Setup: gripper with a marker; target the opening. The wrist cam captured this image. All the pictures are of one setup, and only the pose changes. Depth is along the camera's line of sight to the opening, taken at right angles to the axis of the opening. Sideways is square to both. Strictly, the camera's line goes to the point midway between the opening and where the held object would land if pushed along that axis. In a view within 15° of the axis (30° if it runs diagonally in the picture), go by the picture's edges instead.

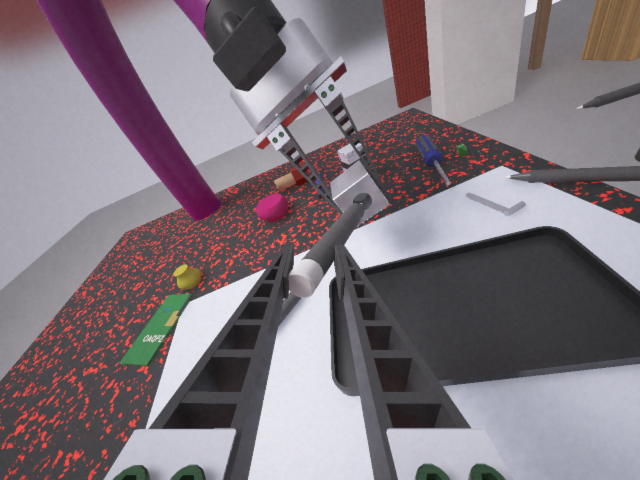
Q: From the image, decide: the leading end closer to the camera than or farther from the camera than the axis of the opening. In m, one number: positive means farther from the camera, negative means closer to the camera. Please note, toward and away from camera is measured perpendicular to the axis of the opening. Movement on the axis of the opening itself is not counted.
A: -0.002
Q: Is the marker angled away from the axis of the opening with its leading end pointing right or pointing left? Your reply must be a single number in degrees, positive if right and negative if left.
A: 16.5
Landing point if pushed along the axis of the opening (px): [360, 200]
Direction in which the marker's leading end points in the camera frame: [0.35, -0.39, 0.85]

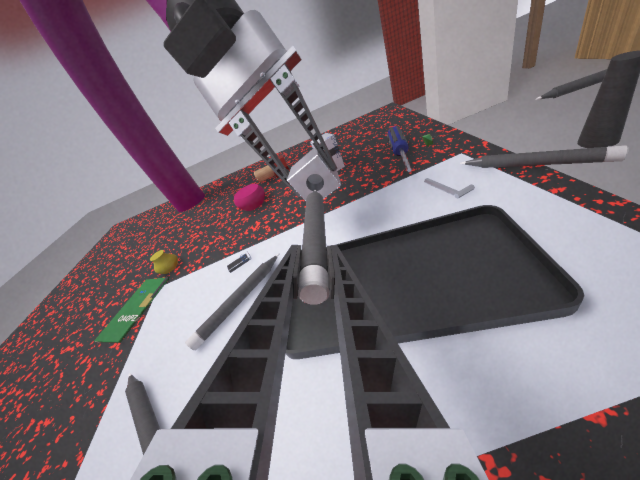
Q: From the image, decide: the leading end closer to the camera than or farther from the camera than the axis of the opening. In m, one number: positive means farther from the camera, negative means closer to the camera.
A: 0.000
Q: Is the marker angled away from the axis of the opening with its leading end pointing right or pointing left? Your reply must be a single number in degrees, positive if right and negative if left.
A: 0.0
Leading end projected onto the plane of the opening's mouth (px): [315, 182]
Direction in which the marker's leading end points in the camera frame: [-0.01, -0.51, 0.86]

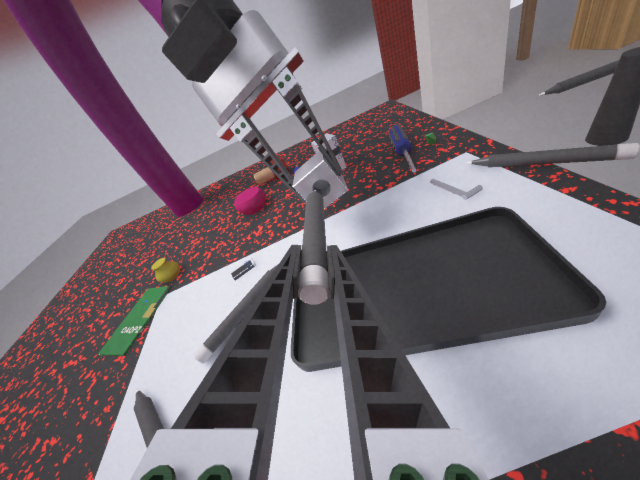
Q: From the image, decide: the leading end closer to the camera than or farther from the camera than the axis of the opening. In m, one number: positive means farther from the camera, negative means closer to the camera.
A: -0.003
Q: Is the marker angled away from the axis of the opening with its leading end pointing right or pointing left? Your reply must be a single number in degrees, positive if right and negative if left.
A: 1.3
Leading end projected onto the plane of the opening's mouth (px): [314, 185]
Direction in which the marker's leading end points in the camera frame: [-0.01, -0.51, 0.86]

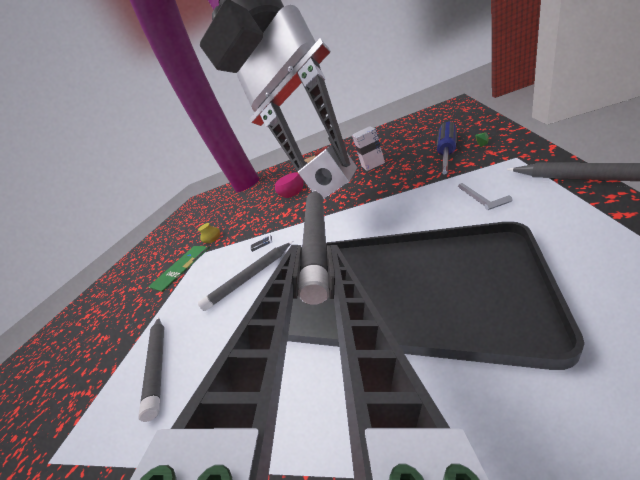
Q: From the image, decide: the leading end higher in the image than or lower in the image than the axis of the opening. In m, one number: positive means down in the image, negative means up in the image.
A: 0.003
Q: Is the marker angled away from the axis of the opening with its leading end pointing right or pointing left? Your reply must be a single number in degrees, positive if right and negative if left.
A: -17.2
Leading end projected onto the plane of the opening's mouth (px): [323, 180]
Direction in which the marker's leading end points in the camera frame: [-0.01, -0.51, 0.86]

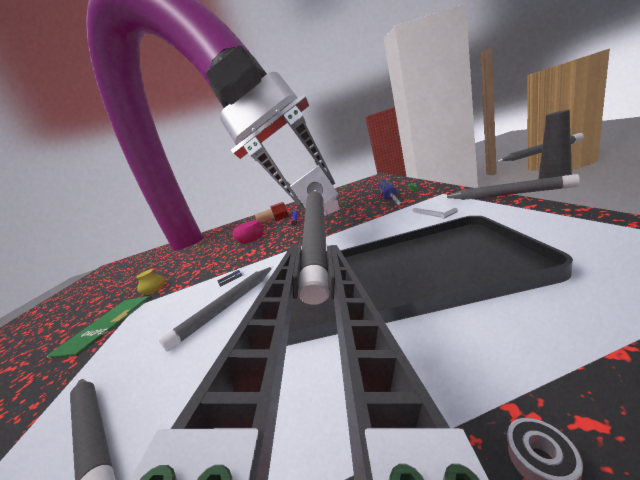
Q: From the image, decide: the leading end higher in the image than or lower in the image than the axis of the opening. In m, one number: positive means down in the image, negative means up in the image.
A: 0.000
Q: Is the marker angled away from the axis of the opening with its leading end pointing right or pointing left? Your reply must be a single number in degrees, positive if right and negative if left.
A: 0.6
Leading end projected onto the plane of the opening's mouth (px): [314, 190]
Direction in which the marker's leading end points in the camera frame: [-0.01, -0.51, 0.86]

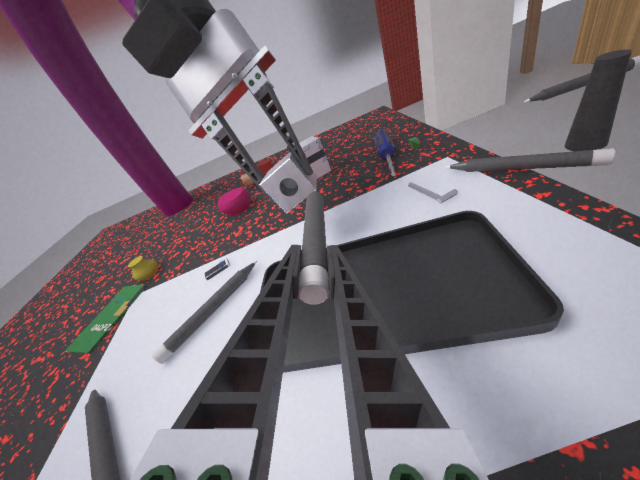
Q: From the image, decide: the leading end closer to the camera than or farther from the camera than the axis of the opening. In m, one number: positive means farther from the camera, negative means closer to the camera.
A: -0.005
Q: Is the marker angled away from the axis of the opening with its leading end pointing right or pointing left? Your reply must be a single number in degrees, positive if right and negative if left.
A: -0.3
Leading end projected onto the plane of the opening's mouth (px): [315, 187]
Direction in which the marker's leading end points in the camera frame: [-0.01, -0.51, 0.86]
